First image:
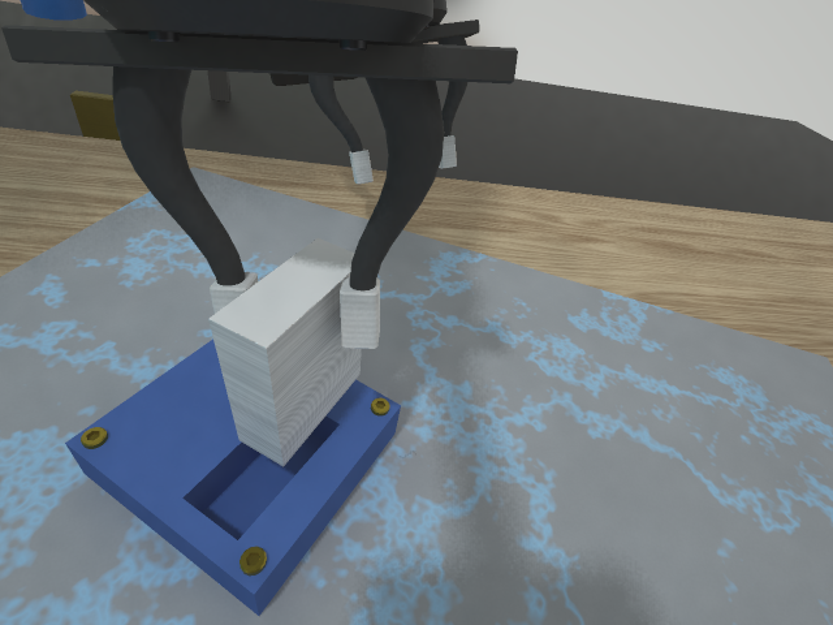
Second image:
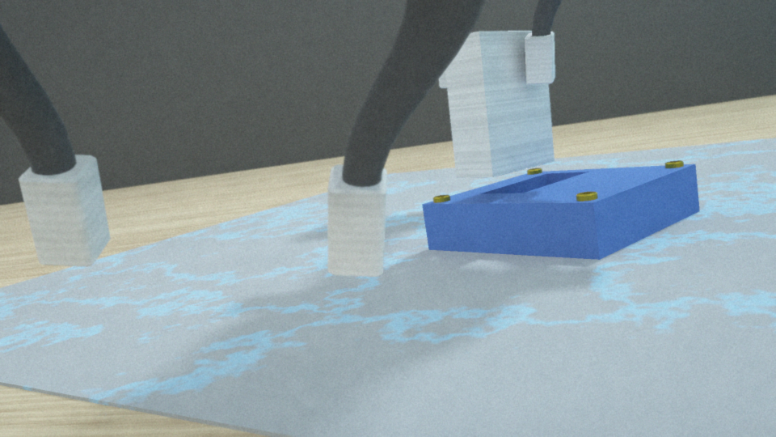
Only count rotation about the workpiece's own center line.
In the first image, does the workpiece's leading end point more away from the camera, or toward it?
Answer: away

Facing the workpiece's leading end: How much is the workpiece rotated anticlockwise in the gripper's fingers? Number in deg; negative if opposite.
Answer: 26.7
